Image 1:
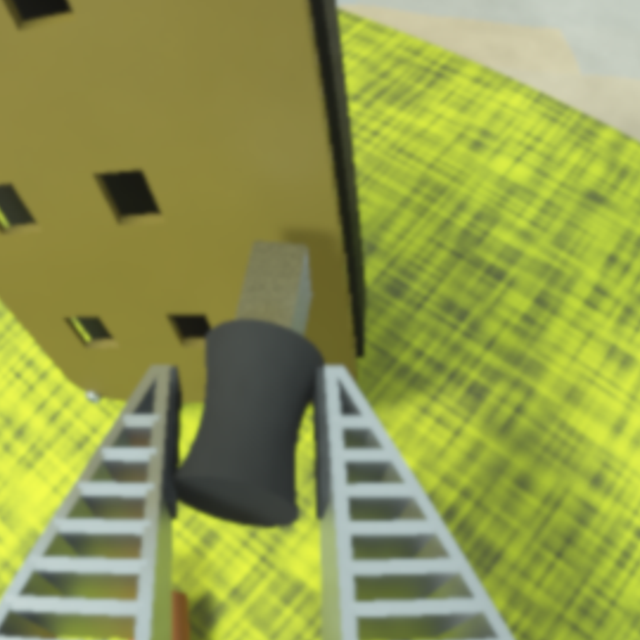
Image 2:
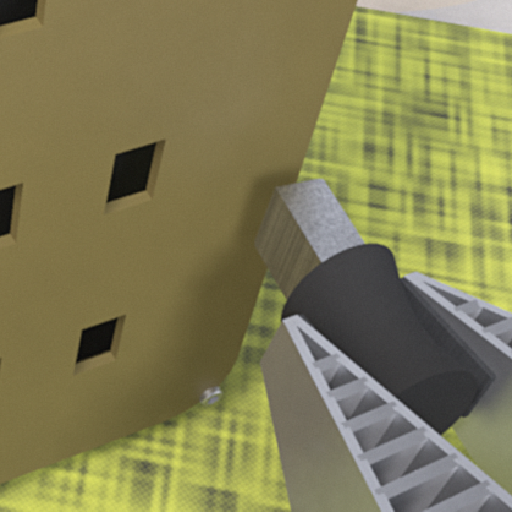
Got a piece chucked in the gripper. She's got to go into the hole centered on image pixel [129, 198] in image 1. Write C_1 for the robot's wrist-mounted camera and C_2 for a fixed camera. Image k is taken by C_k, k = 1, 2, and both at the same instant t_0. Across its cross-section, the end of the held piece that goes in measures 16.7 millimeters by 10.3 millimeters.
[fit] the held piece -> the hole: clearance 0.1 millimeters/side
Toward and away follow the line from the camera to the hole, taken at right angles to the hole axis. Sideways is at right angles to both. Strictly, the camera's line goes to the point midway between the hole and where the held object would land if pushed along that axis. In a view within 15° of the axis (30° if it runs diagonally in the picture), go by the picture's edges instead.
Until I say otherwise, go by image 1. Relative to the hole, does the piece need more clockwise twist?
No.
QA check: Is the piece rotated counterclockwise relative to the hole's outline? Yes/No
No
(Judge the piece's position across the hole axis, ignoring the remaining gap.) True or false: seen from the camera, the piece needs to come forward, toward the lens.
True
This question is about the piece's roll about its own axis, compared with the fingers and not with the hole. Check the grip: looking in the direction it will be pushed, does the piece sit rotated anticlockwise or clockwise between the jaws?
It sits rotated anticlockwise between the jaws.
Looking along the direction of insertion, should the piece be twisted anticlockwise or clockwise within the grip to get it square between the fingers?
clockwise
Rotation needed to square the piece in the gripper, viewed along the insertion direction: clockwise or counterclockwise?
Clockwise
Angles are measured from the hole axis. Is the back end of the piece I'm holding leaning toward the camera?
No.
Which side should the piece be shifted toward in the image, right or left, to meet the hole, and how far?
Left, 33 mm
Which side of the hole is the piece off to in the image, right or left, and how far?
Right, 33 mm
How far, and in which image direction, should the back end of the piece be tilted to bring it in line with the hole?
5.4° to the right
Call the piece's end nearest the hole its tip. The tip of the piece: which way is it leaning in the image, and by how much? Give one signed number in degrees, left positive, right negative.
-5.4°
